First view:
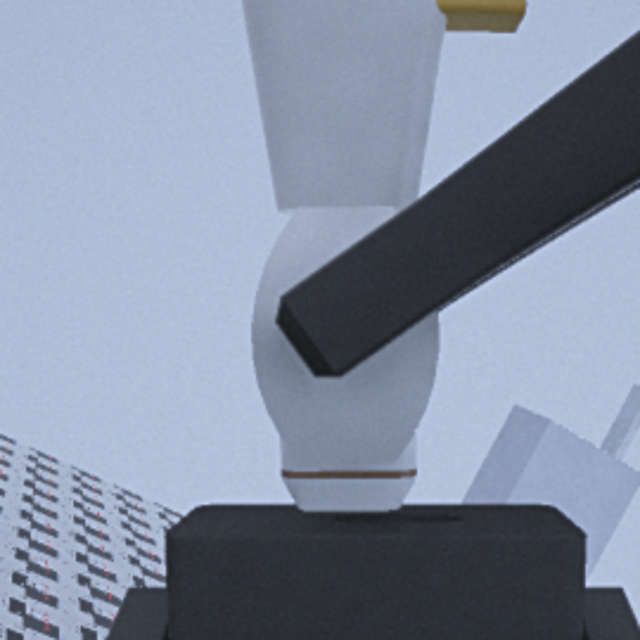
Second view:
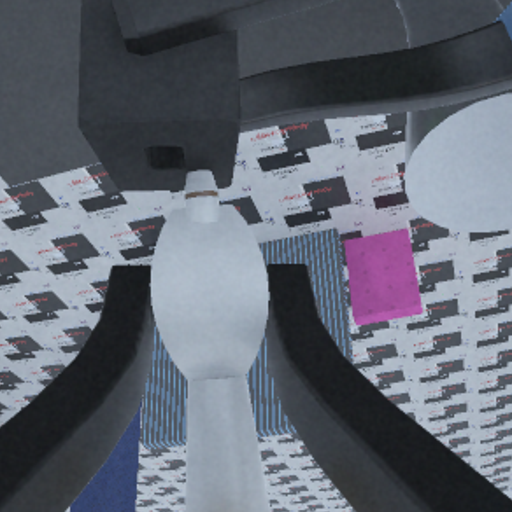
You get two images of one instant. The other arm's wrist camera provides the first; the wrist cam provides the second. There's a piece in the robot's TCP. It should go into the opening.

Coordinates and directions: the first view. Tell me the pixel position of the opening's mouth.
(396, 517)
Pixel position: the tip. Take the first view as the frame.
(349, 506)
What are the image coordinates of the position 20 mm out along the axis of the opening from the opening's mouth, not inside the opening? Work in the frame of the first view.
(396, 353)
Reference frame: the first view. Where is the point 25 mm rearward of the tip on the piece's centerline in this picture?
(347, 290)
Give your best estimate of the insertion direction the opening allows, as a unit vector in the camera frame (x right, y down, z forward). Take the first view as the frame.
[0.00, 0.98, 0.18]
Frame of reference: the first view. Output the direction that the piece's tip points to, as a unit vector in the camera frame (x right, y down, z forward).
[0.01, 0.97, 0.24]
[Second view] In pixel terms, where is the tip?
(199, 178)
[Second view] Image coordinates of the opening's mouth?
(165, 158)
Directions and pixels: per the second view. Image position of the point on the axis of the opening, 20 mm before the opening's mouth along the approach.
(167, 278)
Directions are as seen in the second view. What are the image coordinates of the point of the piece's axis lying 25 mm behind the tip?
(212, 322)
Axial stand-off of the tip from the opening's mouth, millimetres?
2 mm
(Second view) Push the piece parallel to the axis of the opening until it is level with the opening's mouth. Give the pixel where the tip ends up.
(199, 165)
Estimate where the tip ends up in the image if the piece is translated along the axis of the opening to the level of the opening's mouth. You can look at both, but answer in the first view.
(349, 525)
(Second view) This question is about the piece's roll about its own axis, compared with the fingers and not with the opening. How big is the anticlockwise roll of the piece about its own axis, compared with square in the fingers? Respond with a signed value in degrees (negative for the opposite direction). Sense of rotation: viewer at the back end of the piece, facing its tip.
0.0
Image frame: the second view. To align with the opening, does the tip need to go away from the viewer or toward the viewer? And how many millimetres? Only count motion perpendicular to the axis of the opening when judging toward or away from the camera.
5 mm toward
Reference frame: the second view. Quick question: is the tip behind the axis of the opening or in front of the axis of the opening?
Behind
